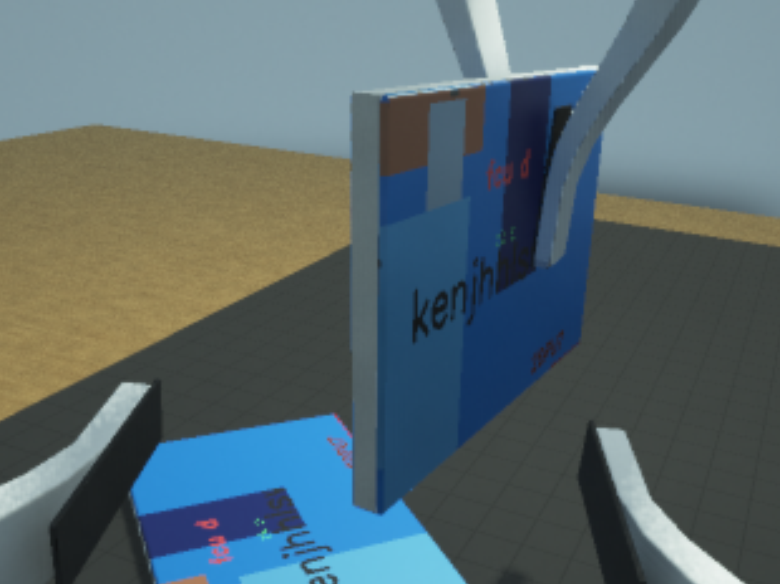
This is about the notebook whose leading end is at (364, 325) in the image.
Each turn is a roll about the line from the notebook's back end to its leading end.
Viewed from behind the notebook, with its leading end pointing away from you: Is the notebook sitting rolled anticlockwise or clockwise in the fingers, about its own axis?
Clockwise
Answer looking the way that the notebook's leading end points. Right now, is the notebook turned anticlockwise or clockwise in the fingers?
Clockwise
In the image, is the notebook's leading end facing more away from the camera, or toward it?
Toward
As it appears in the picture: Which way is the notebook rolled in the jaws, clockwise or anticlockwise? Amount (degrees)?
5° anticlockwise
